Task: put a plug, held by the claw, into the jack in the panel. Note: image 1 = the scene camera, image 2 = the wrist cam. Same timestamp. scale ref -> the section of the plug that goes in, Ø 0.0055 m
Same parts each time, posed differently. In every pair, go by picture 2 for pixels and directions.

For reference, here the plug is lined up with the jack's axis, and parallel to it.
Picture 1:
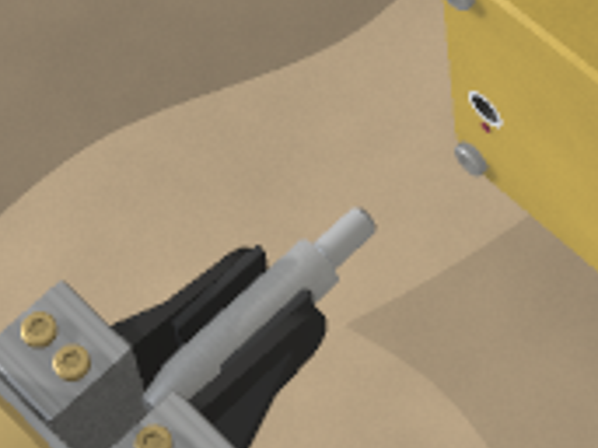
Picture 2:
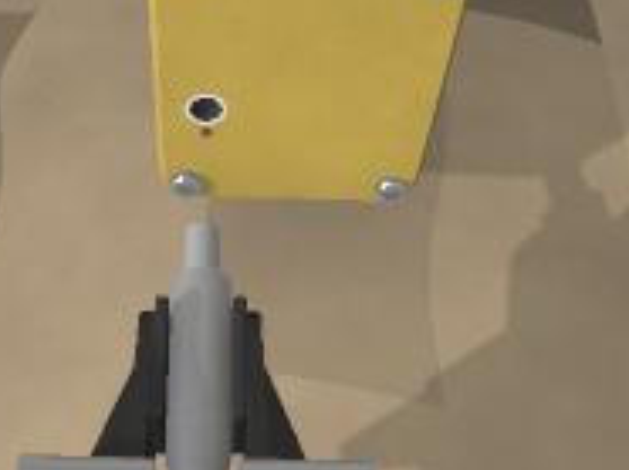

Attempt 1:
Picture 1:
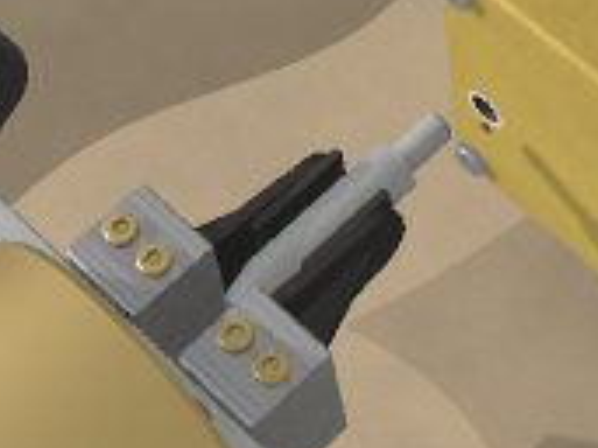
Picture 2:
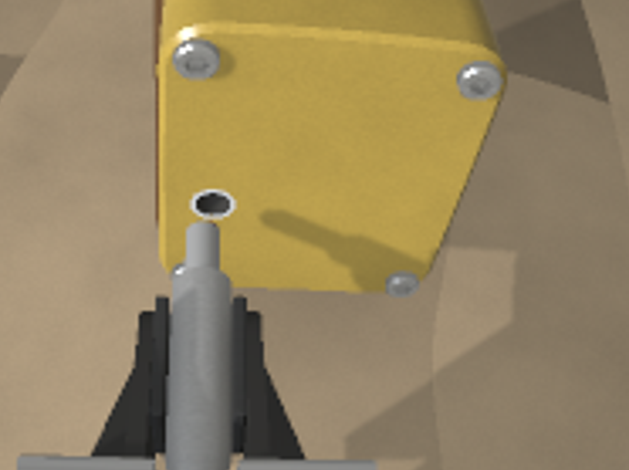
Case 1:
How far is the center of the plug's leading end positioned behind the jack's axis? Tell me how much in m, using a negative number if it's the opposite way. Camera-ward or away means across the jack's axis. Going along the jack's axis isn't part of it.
-0.0036

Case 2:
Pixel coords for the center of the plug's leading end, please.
(203, 228)

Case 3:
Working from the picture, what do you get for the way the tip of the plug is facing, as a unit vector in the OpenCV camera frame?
[0.01, -0.88, 0.48]

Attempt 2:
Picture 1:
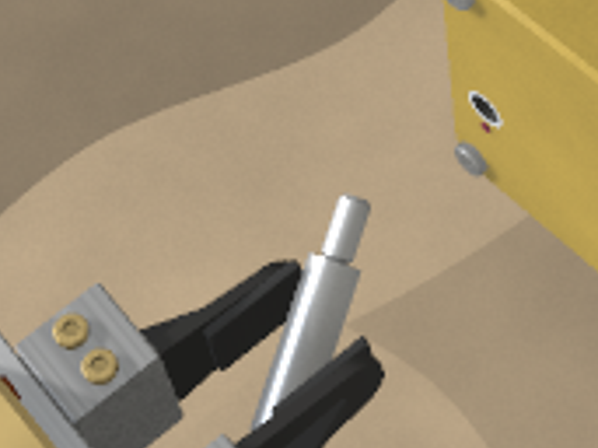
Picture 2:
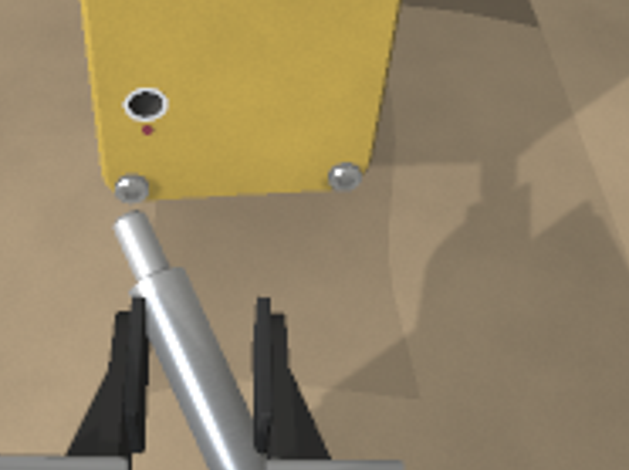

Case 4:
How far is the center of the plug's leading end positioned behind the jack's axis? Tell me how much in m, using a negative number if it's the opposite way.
-0.0001

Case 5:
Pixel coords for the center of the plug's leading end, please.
(127, 216)

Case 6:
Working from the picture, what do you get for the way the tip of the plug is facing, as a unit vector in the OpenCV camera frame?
[-0.41, -0.91, 0.06]

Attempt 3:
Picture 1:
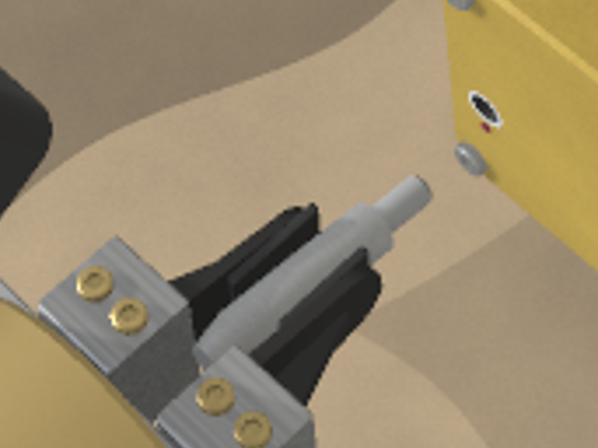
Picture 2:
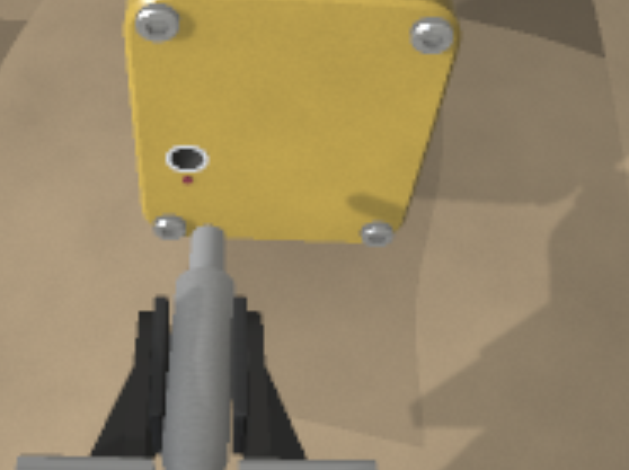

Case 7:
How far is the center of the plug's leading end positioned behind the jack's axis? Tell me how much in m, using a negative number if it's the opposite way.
-0.0042

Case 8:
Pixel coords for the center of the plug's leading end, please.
(208, 232)

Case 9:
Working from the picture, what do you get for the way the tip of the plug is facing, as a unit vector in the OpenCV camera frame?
[0.04, -0.84, 0.53]

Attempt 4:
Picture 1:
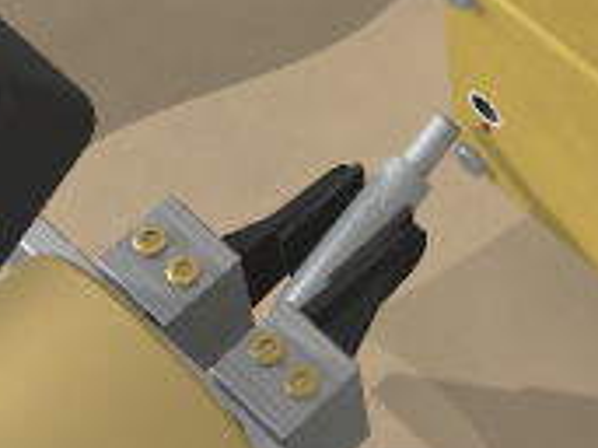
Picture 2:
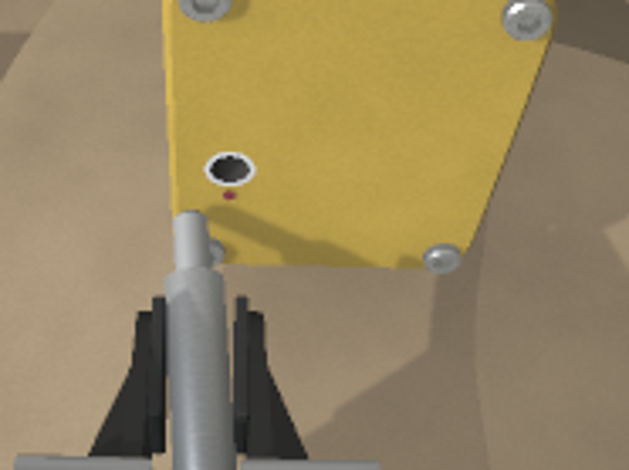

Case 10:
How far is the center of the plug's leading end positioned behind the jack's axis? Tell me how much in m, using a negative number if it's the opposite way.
0.0079

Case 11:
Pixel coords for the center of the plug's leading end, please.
(190, 215)

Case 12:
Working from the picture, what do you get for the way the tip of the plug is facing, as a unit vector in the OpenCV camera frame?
[-0.06, -0.96, 0.28]

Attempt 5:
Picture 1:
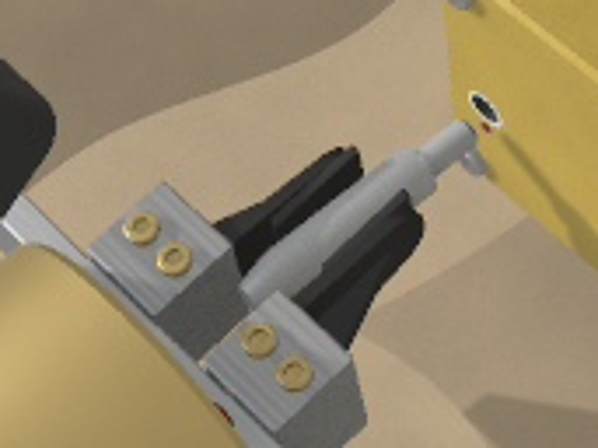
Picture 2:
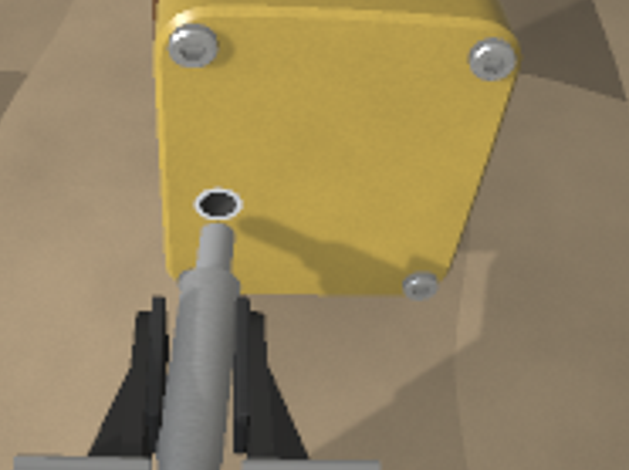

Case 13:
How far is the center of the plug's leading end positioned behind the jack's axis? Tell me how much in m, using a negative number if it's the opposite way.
0.0019

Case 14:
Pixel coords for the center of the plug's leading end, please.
(218, 229)

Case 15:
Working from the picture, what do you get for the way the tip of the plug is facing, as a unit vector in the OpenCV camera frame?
[0.10, -0.87, 0.49]
